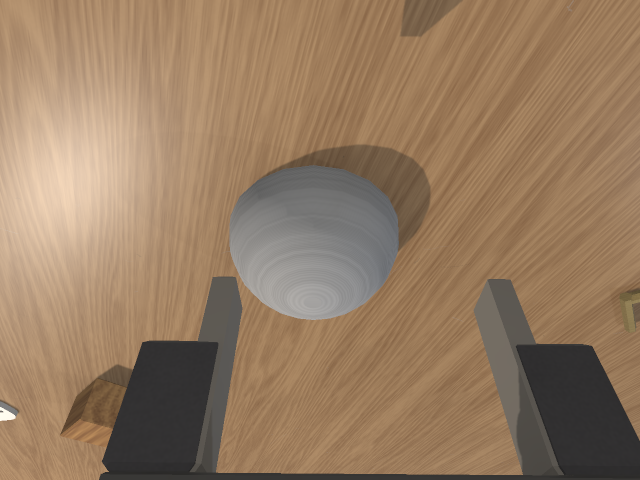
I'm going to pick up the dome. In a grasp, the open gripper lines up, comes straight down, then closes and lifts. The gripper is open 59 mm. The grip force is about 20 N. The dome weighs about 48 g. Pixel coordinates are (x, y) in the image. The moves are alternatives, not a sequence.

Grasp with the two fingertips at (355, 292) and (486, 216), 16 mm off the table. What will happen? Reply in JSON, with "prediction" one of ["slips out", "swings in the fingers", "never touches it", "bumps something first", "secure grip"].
{"prediction": "bumps something first"}

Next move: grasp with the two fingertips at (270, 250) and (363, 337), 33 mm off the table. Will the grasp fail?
Yes
